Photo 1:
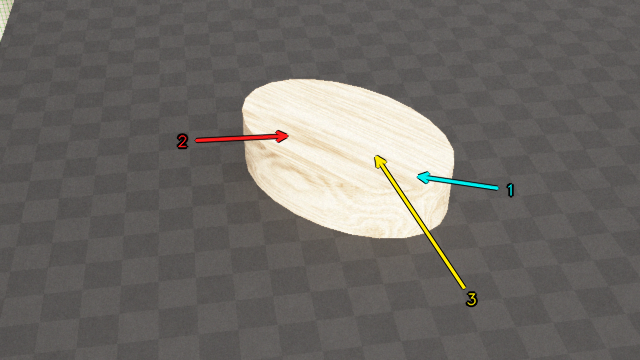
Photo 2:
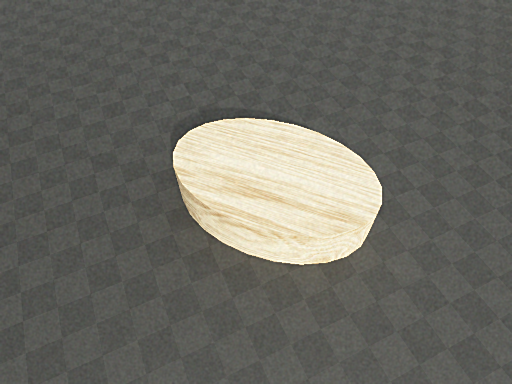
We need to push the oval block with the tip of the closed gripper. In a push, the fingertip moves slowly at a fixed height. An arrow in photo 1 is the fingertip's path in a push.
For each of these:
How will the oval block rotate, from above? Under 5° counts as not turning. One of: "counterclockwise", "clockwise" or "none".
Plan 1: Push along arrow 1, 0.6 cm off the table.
none
